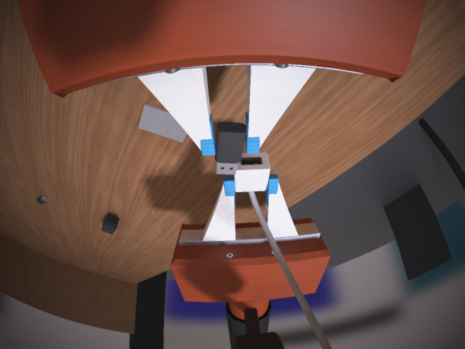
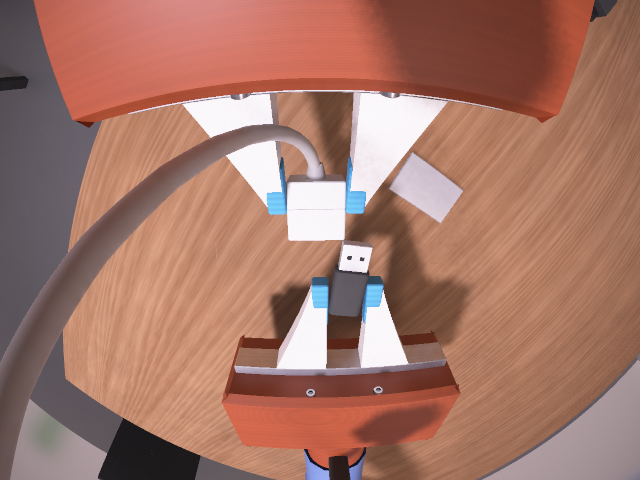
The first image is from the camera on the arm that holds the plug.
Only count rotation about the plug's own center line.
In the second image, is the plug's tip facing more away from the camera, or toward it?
toward
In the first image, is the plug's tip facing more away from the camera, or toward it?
away
